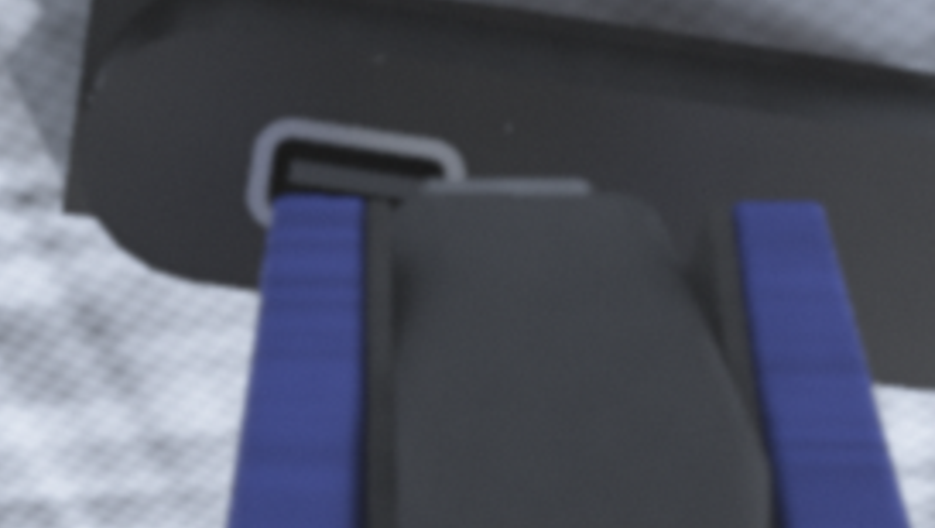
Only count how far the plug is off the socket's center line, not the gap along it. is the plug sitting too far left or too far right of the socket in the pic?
too far right

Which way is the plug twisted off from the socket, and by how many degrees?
Counterclockwise, 9°

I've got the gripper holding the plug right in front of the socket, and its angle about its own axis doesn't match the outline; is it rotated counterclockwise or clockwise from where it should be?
It's rotated 9° counterclockwise from where it should be.

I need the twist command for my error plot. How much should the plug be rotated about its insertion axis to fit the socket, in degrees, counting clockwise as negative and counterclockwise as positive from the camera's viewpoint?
-9°
